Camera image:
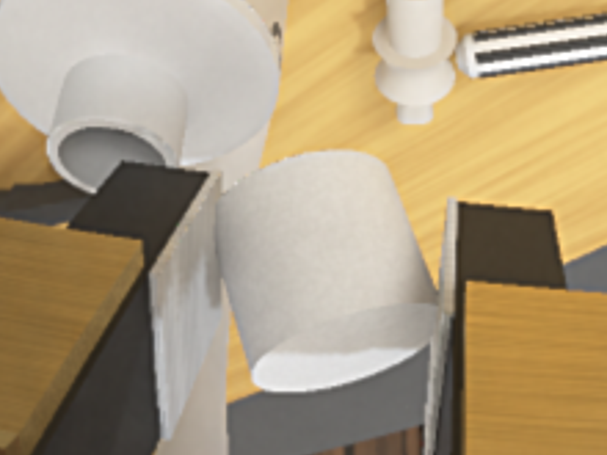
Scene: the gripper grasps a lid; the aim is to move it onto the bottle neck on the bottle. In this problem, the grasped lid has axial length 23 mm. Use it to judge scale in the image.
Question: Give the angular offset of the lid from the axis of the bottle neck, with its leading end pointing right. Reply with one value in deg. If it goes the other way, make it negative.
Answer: -18.9

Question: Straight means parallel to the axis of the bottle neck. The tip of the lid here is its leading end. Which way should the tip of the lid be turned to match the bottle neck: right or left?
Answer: Right

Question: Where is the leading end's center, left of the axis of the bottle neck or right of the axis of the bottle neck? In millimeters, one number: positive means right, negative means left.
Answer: 27.7

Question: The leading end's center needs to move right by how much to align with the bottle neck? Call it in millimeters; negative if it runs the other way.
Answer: -27.7

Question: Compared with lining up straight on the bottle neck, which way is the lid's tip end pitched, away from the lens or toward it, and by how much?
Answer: Toward the lens, 1.7°

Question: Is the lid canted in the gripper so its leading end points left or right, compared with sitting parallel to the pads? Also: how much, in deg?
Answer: left, 25.3°

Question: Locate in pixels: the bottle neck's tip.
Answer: (111, 161)

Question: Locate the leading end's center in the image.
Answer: (300, 203)

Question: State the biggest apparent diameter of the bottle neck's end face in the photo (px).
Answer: 129 px

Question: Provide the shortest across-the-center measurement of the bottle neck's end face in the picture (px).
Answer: 74 px

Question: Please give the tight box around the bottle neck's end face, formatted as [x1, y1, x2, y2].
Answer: [49, 120, 176, 198]

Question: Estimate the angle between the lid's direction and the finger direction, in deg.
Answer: 43.0°

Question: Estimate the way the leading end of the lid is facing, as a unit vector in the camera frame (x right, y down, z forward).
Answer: [-0.37, -0.77, 0.52]

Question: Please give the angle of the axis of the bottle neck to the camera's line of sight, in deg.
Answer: 55.5°

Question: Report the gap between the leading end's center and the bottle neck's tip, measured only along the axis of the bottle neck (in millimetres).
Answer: 6.2 mm

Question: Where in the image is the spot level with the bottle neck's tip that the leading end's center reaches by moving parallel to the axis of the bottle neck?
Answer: (302, 167)
